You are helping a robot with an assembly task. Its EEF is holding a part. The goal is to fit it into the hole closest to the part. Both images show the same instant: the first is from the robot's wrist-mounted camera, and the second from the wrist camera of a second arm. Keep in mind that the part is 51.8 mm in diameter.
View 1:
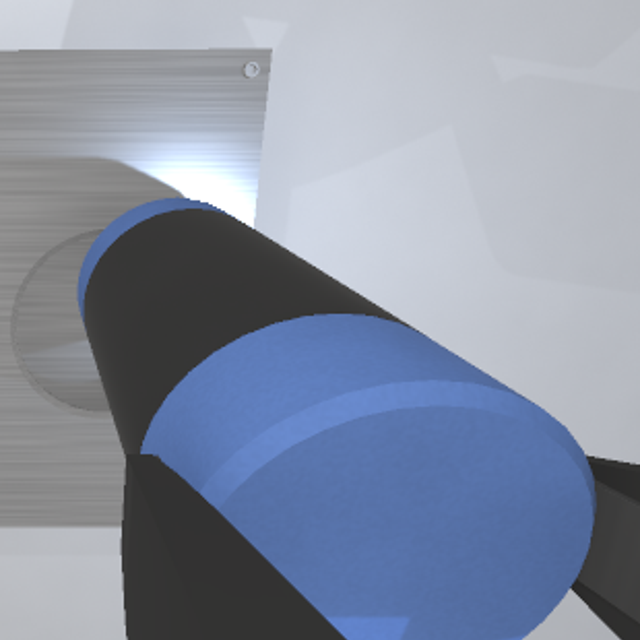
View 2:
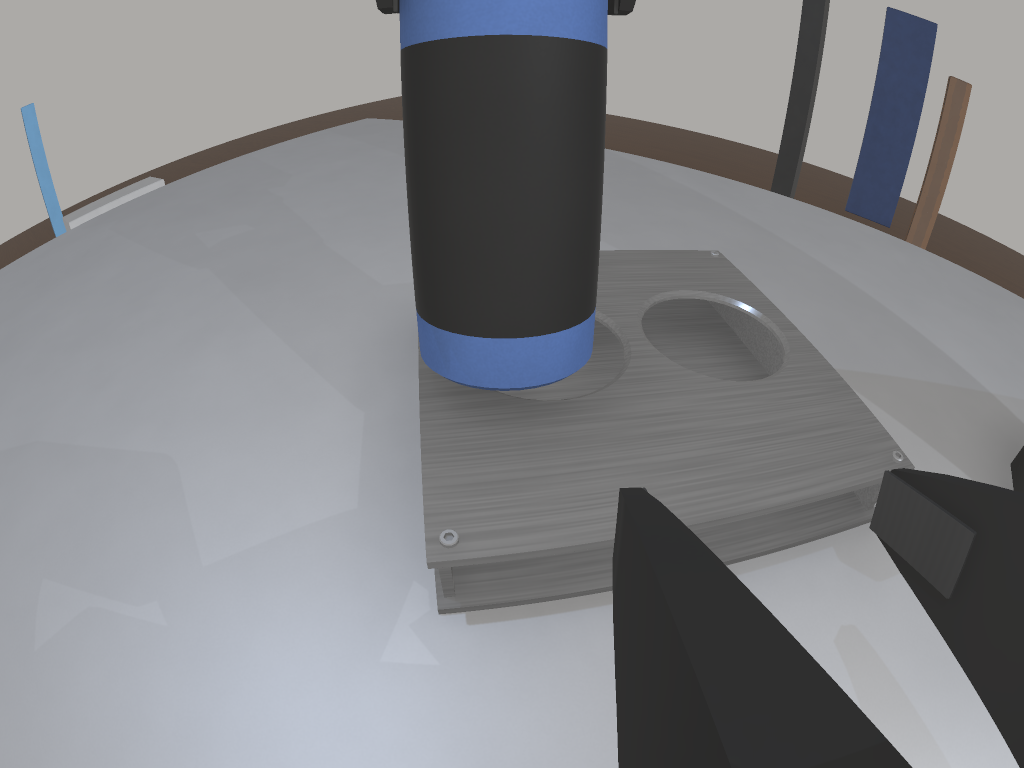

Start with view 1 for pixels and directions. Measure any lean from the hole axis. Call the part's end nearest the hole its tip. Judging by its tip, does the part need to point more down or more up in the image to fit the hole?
down

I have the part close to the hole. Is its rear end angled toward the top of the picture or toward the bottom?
Bottom

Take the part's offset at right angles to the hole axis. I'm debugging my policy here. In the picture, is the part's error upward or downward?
Upward

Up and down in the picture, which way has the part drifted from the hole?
Up

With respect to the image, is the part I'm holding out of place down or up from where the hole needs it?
up

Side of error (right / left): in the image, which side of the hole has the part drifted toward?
Right
